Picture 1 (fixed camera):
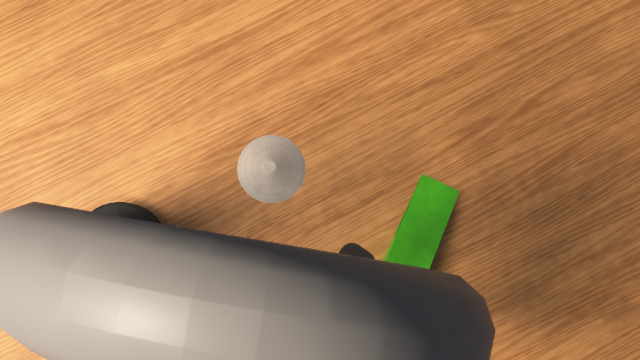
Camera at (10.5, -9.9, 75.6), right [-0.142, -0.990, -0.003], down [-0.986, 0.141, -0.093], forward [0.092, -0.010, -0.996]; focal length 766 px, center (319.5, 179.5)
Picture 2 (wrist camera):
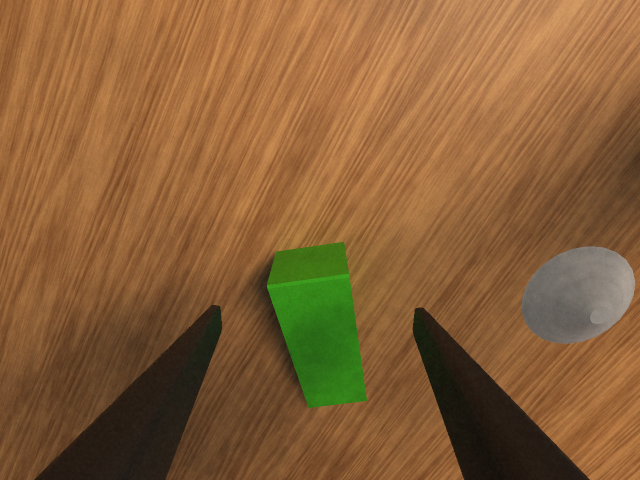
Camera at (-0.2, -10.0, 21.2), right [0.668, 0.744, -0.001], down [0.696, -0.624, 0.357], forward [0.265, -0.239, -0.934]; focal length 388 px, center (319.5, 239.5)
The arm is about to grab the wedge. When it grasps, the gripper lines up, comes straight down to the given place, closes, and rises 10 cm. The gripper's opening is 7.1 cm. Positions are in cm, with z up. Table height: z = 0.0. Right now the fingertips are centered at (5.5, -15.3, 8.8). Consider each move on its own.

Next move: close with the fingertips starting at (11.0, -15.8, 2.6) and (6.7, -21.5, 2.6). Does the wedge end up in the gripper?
Yes

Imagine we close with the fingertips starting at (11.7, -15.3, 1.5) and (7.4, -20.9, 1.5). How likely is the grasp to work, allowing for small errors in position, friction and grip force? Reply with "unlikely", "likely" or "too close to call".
likely

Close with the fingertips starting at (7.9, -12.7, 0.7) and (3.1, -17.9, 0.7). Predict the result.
It slips out of the fingers as they lift.

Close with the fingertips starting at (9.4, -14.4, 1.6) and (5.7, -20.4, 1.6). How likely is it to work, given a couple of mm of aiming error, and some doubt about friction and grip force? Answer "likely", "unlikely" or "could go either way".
likely

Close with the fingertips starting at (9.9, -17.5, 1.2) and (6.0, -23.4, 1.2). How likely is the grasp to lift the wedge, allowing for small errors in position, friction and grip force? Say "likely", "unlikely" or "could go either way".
unlikely

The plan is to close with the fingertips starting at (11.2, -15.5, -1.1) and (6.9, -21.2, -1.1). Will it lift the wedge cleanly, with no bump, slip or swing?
No.
